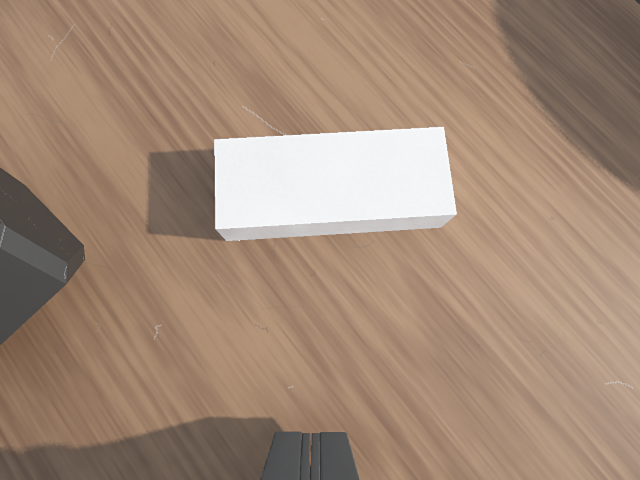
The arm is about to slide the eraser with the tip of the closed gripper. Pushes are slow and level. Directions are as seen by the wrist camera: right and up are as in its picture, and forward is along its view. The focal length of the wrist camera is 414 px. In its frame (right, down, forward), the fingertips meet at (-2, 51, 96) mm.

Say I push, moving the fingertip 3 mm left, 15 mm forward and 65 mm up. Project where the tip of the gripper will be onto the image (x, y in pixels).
(301, 186)

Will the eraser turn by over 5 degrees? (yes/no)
yes

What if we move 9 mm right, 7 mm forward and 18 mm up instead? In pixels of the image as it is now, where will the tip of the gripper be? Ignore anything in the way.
(345, 370)
